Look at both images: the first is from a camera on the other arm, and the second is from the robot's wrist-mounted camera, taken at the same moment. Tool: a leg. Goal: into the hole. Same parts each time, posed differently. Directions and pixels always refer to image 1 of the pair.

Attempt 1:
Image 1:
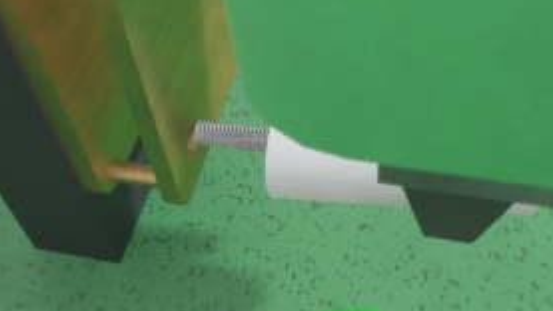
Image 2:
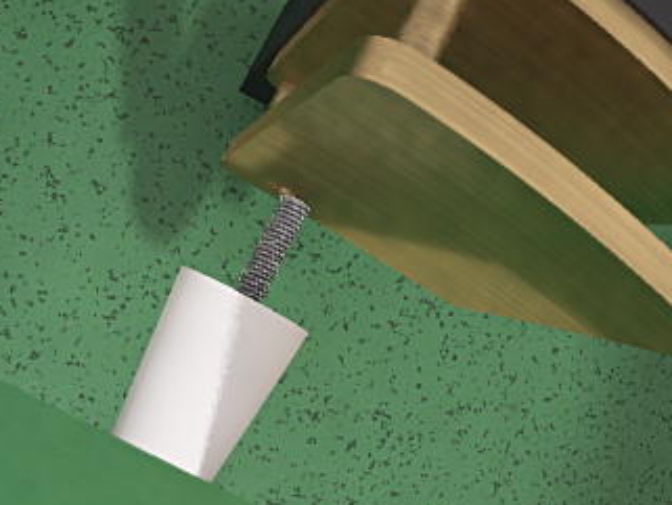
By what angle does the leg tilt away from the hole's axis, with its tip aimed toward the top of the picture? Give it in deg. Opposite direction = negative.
0
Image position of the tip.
(198, 131)
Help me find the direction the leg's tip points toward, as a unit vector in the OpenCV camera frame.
[-0.97, -0.11, 0.19]

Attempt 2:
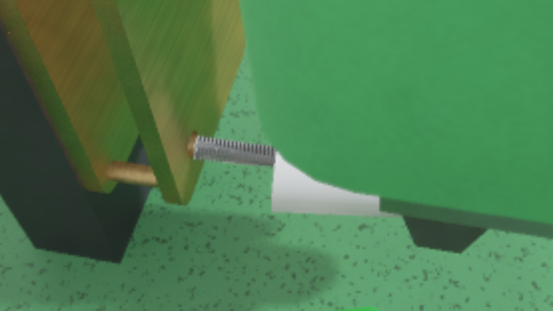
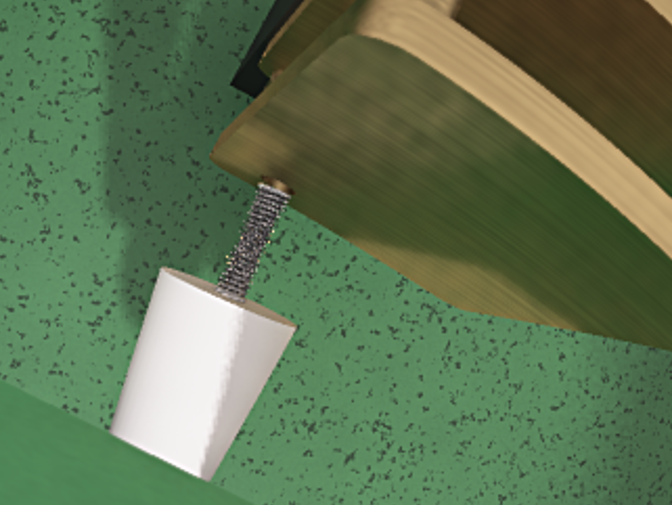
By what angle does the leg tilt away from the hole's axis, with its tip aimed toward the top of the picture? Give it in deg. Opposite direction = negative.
-1
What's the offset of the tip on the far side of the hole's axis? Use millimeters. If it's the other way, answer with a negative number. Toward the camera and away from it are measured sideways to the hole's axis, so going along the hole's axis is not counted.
1.0
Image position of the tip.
(196, 147)
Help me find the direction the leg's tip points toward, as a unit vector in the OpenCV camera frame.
[-0.99, -0.12, 0.05]

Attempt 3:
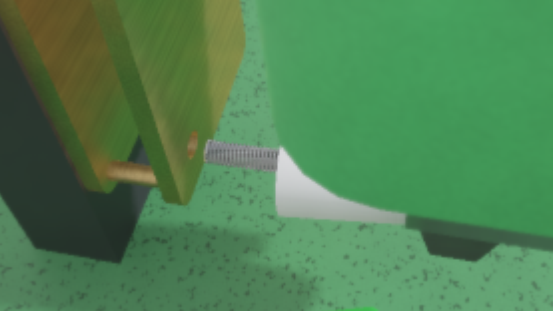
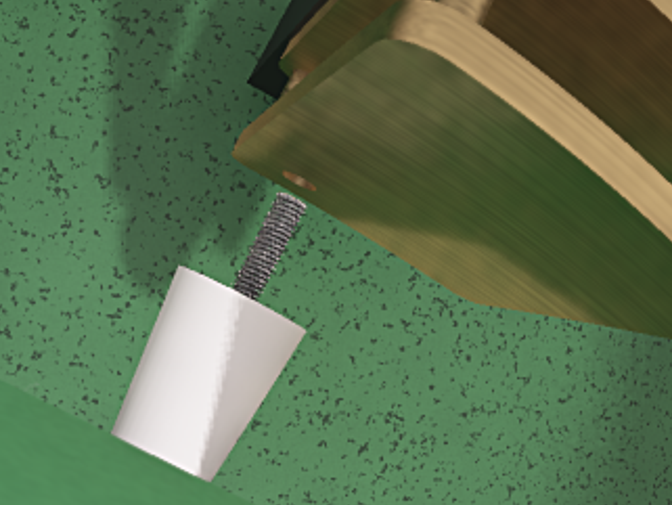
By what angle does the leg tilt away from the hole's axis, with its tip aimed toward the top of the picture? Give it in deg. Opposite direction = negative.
-1
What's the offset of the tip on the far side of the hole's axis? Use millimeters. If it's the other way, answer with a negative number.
3.8
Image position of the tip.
(207, 151)
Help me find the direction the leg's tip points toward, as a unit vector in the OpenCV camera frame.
[-0.98, -0.11, 0.17]
